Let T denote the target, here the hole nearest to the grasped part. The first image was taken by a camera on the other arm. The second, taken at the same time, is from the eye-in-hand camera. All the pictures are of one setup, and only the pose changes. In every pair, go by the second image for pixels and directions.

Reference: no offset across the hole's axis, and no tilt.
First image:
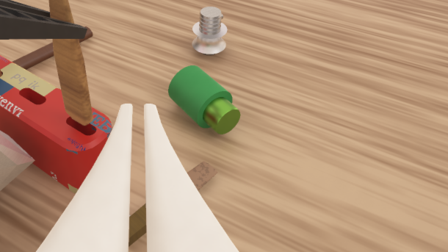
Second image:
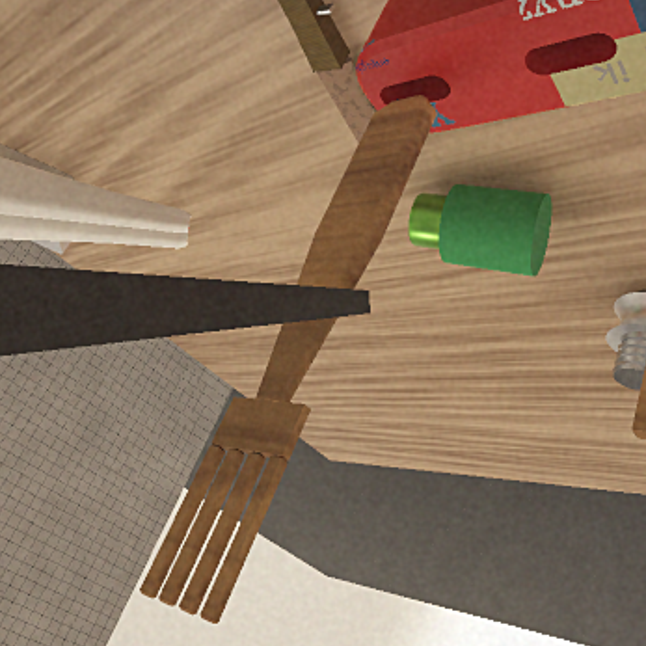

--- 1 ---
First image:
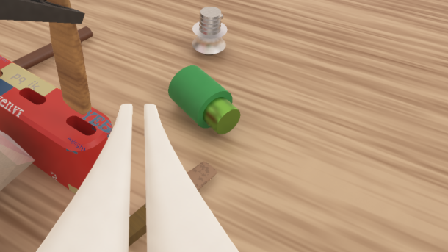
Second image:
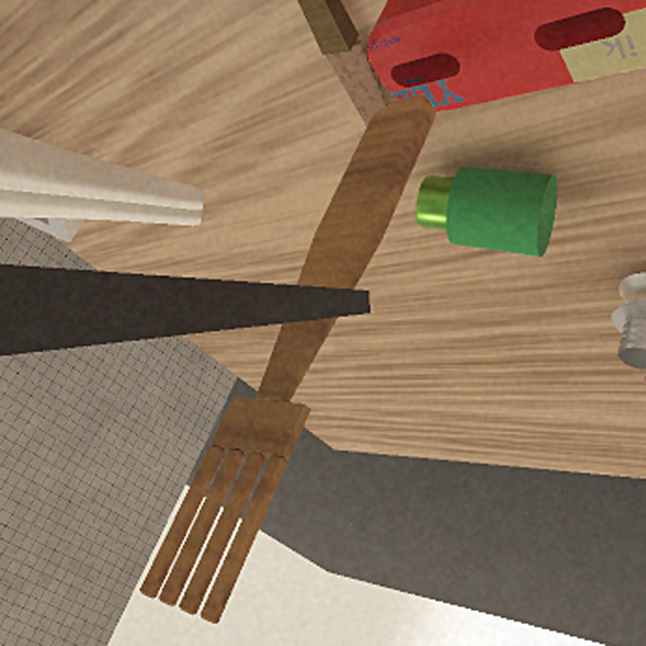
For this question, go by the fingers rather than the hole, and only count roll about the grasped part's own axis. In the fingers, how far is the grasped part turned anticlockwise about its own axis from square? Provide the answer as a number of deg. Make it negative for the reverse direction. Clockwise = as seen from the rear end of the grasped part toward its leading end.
0

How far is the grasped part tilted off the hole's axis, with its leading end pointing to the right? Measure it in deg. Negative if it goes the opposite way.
0

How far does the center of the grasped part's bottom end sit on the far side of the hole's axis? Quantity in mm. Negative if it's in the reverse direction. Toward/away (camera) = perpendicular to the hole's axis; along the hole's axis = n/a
0.1

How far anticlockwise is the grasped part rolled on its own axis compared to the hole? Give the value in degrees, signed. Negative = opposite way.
0

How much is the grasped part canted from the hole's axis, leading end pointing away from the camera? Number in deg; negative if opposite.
0
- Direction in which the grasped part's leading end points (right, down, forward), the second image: [0.38, -0.81, 0.44]
